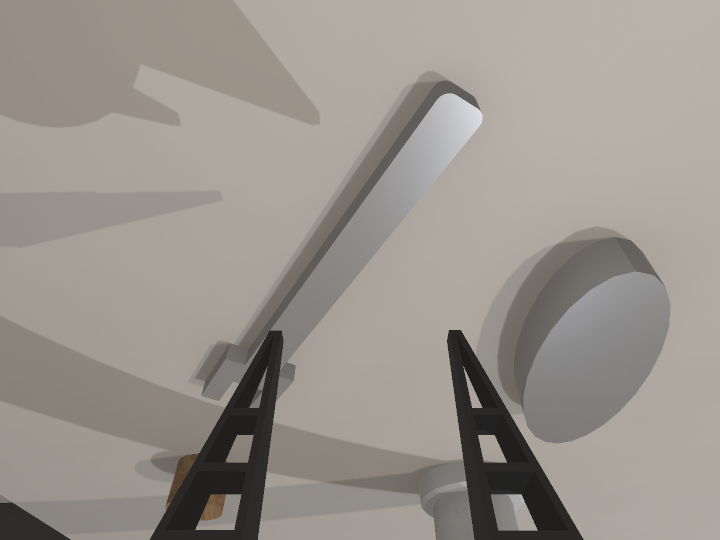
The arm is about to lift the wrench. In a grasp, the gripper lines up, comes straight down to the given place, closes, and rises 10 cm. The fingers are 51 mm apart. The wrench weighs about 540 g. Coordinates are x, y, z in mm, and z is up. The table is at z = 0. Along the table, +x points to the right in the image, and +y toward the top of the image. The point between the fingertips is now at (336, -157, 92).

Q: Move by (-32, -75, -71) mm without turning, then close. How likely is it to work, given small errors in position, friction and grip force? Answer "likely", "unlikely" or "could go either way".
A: unlikely
